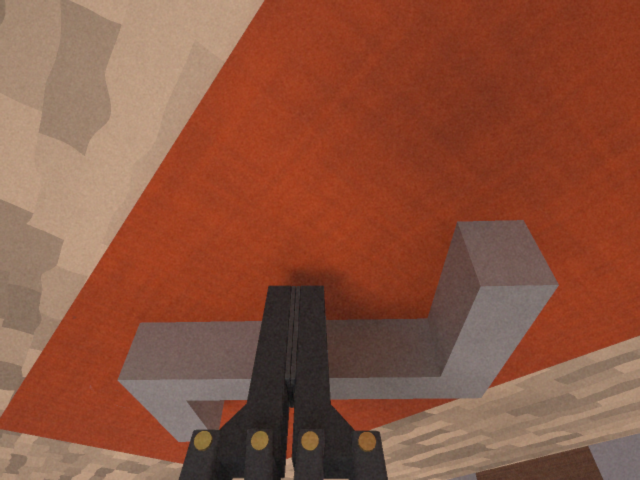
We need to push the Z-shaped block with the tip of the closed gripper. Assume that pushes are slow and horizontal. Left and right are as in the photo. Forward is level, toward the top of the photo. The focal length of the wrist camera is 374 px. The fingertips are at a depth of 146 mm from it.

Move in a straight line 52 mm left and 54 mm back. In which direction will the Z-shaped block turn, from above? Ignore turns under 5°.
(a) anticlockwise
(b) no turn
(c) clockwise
a
